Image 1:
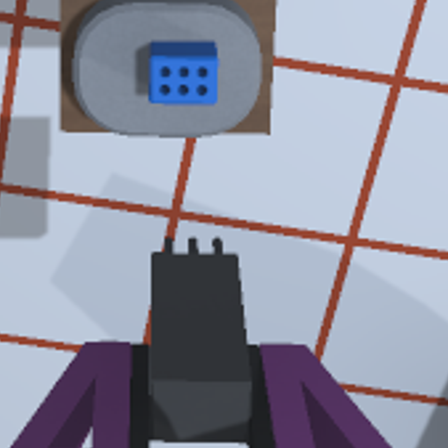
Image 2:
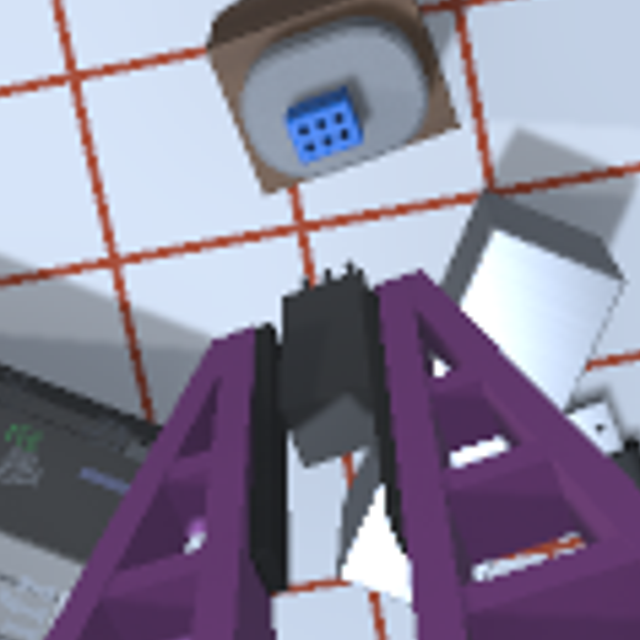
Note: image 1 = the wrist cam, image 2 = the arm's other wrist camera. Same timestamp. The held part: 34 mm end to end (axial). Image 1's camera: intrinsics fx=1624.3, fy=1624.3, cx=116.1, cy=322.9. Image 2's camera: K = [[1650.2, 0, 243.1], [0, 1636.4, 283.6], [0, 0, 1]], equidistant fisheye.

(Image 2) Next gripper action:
It's lined up and straight, so guide it straight in.
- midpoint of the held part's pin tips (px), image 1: [192, 252]
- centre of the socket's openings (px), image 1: [183, 81]
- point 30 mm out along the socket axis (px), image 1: [187, 159]
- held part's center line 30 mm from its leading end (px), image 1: [199, 390]
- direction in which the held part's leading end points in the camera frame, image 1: [0.02, -0.45, 0.90]
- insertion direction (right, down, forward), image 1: [0.02, -0.45, 0.90]
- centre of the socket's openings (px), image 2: [324, 132]
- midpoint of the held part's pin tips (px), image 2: [331, 283]
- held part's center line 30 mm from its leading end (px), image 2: [337, 405]
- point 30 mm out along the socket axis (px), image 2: [327, 200]
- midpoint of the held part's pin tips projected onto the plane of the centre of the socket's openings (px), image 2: [325, 133]
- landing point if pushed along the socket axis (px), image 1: [183, 80]
